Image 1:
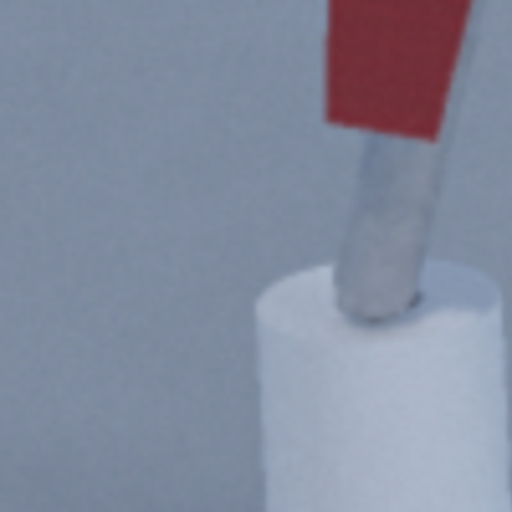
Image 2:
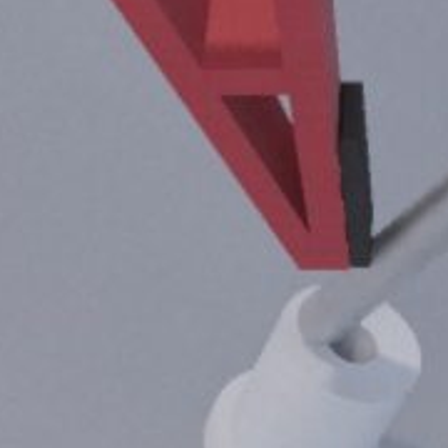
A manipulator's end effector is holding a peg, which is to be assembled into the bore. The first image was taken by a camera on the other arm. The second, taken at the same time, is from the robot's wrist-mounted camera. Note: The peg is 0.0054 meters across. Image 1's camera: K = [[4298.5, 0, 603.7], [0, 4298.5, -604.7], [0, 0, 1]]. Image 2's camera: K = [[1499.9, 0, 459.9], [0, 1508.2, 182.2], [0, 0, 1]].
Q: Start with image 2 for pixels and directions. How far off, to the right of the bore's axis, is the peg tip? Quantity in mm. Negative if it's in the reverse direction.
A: -4.3
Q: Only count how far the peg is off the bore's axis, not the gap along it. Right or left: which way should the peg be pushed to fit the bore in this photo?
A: It should be pushed to the right.
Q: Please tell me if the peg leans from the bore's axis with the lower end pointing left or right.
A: Left
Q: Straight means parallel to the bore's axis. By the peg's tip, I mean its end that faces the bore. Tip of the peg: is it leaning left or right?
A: Left.
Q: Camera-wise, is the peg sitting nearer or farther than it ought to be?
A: nearer
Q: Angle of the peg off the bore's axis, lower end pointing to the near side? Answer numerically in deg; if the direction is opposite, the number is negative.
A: -12
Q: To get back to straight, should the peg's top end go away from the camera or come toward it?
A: Away
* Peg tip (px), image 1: [366, 318]
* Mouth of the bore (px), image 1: [378, 299]
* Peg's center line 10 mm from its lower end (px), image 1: [403, 163]
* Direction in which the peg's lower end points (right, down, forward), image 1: [-0.23, 0.97, 0.03]
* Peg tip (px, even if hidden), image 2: [311, 328]
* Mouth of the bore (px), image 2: [352, 341]
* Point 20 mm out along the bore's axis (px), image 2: [427, 210]
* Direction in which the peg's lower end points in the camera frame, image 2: [-0.52, 0.45, 0.73]
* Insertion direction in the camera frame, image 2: [-0.41, 0.69, 0.60]
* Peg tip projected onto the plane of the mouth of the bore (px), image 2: [310, 330]
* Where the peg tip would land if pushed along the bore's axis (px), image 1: [366, 324]
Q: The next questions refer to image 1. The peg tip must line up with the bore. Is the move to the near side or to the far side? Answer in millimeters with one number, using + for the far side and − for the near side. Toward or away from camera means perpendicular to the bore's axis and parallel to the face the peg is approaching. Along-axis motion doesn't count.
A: 4.5
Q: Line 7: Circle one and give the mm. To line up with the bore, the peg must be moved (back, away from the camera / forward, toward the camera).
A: Back, away from the camera, 4.5 mm
